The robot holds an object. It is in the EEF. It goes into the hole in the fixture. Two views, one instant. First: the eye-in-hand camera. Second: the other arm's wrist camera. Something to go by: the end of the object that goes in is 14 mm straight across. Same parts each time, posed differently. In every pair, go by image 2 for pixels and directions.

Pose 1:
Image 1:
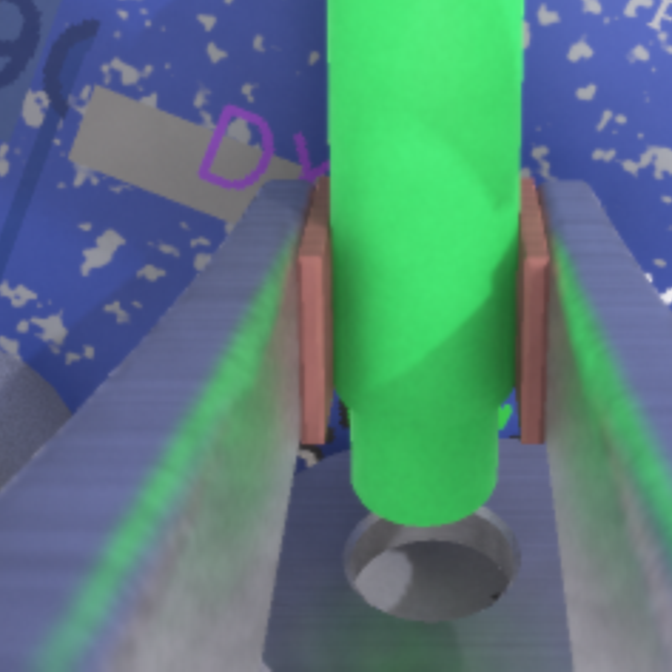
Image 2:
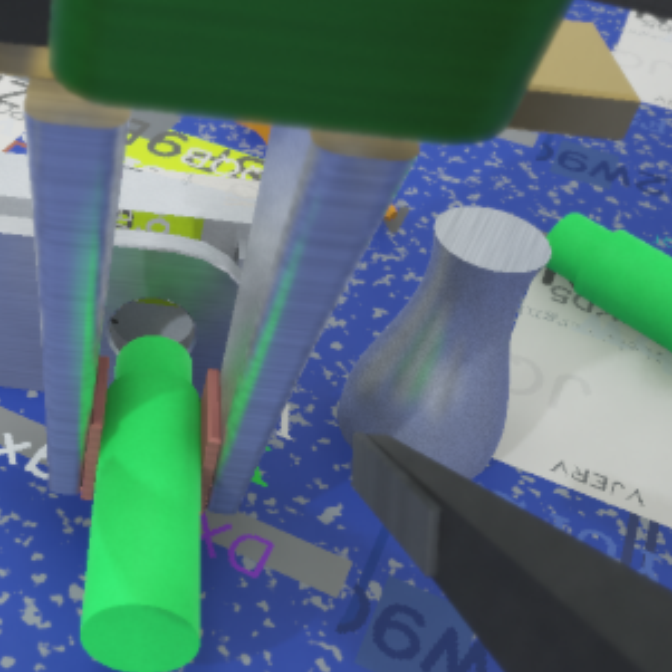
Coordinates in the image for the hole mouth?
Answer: [151, 333]

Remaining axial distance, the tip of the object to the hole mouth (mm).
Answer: 8 mm

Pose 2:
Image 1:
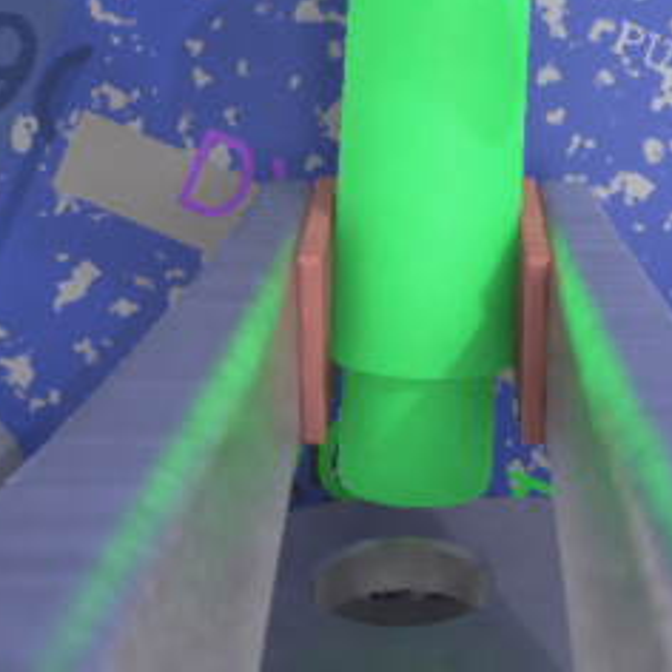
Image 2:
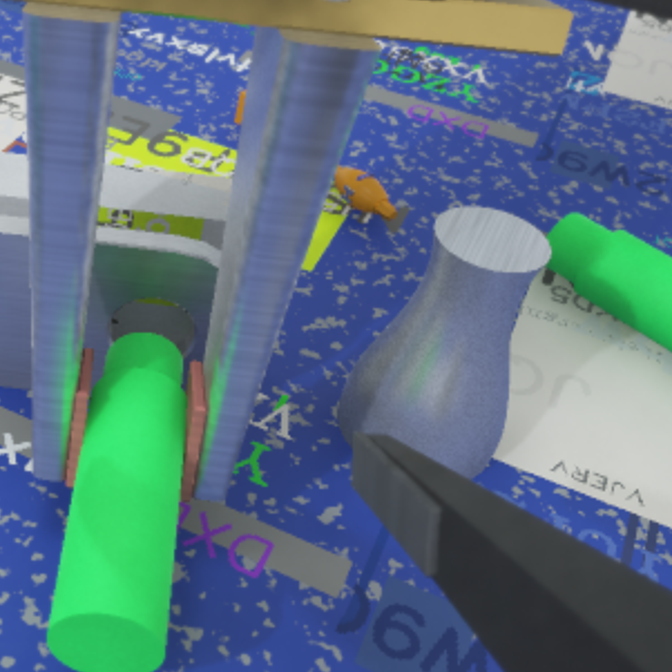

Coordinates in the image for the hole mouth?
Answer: [151, 333]

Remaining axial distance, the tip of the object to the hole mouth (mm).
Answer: 9 mm

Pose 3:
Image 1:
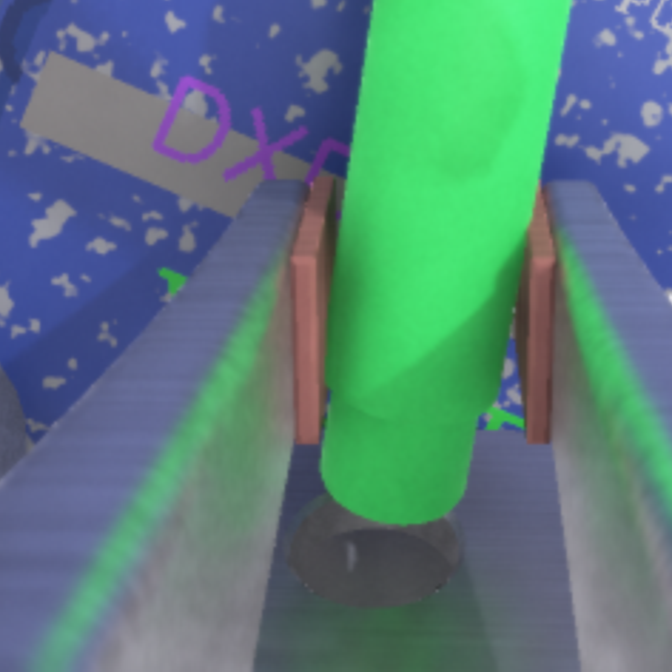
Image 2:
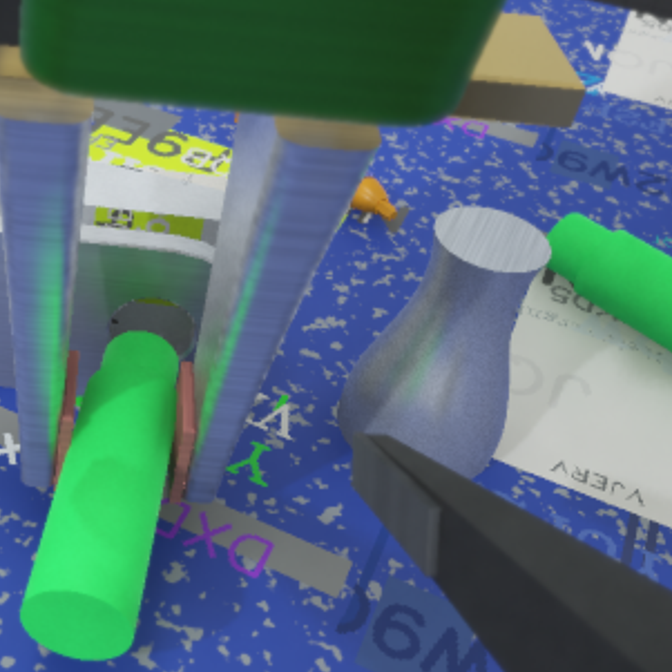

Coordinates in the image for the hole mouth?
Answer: [151, 333]

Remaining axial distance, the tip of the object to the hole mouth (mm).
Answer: 6 mm

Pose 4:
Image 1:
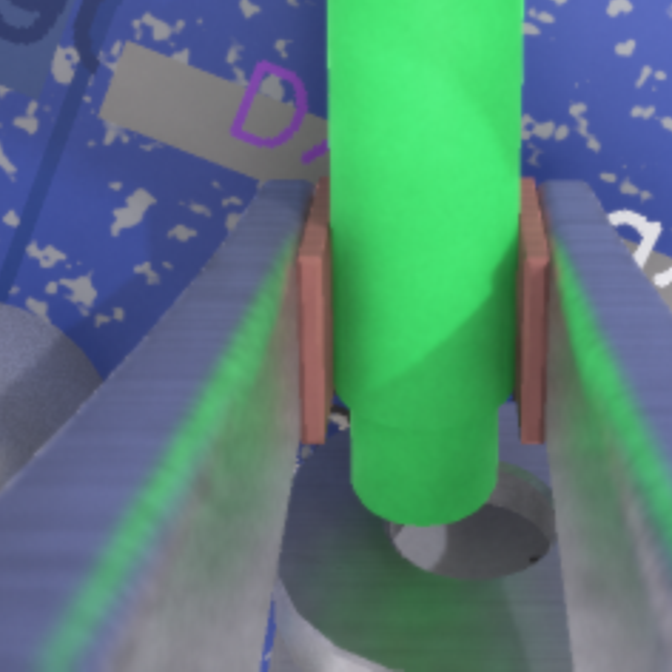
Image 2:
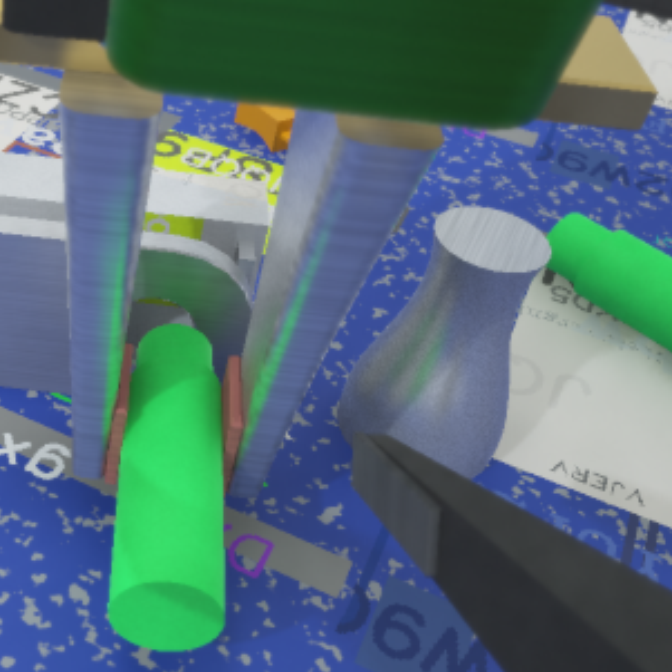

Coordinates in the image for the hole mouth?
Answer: [151, 333]

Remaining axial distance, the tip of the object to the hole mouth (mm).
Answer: 3 mm

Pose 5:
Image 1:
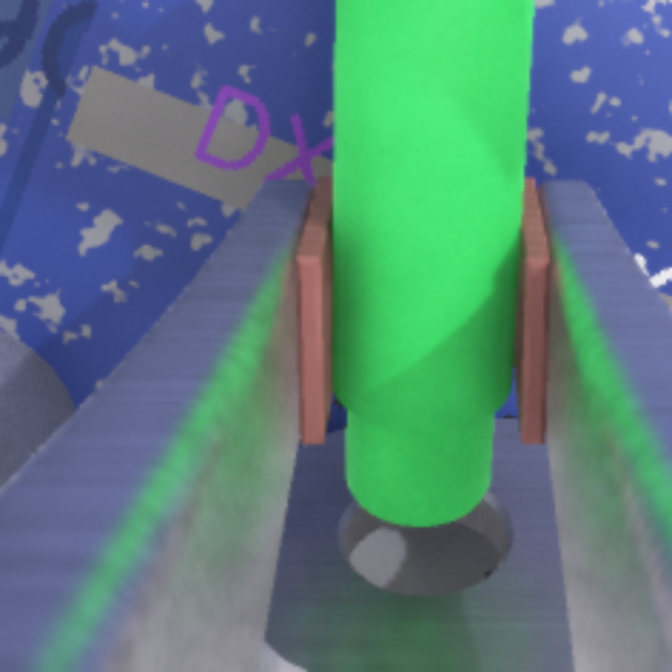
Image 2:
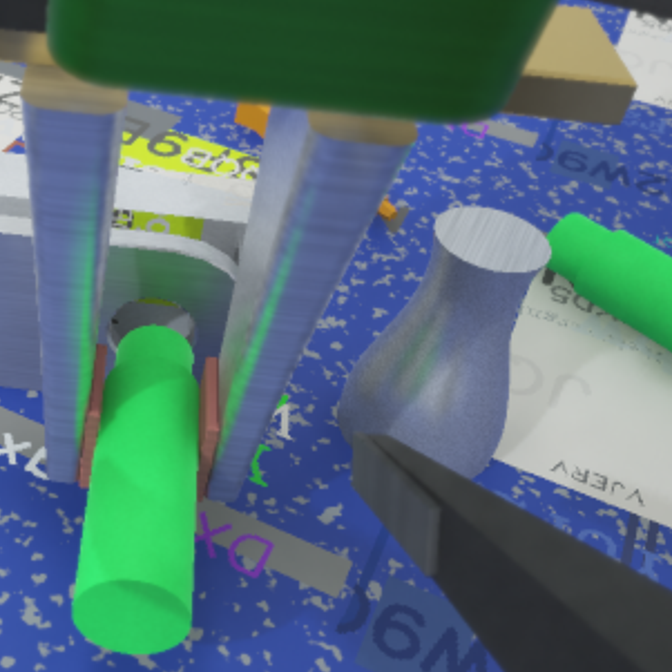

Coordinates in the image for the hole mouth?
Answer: [151, 333]

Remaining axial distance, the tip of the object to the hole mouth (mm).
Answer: 6 mm

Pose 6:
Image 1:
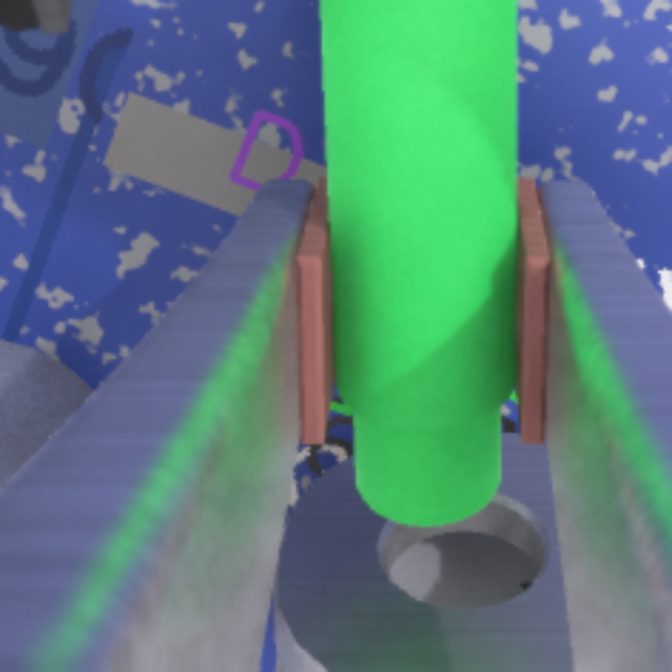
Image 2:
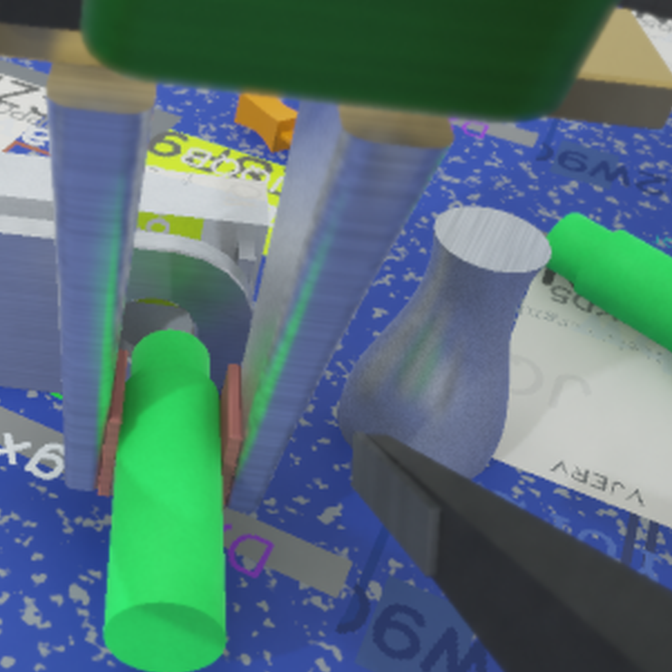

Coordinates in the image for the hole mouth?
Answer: [151, 333]

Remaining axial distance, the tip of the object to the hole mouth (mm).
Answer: 9 mm
